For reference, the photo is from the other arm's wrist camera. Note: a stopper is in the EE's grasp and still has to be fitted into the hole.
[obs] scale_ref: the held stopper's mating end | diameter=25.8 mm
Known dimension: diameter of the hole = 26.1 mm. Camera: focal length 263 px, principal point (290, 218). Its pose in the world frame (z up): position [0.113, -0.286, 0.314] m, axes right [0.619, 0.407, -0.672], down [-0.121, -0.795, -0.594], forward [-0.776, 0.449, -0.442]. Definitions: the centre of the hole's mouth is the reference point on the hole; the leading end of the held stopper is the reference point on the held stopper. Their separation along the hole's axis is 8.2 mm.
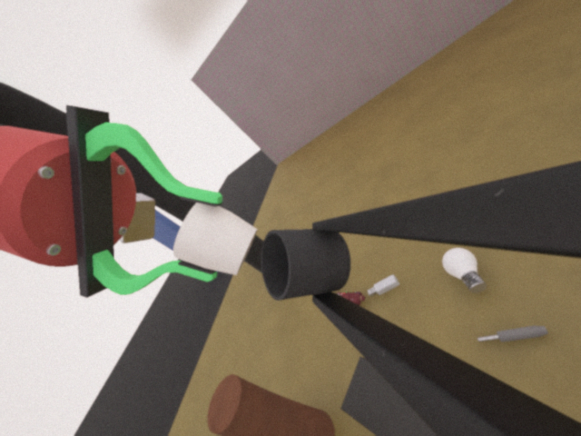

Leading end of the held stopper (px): (247, 251)
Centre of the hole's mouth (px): (274, 264)
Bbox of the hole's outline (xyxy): [262, 233, 288, 296]
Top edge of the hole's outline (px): (272, 233)
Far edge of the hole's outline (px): (262, 264)
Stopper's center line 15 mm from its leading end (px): (215, 238)
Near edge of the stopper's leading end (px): (248, 246)
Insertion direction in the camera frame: [0.88, 0.00, 0.48]
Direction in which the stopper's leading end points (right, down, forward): [0.91, 0.40, 0.05]
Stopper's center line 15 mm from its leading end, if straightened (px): (211, 254)

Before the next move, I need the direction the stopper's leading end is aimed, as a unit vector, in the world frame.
[0.47, 0.08, -0.88]

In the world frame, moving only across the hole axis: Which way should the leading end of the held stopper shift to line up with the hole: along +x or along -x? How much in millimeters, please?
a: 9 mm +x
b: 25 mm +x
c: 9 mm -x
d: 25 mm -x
a

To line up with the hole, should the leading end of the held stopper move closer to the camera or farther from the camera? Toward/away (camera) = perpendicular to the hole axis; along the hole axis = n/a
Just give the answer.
Closer

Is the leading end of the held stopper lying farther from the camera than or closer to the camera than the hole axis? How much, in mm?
9 mm farther

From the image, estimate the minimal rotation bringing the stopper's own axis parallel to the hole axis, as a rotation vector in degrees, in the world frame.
[27, 14, 16]

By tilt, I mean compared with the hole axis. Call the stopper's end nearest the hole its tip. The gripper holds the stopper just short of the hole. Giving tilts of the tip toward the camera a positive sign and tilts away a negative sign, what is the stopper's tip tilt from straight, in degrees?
+21°
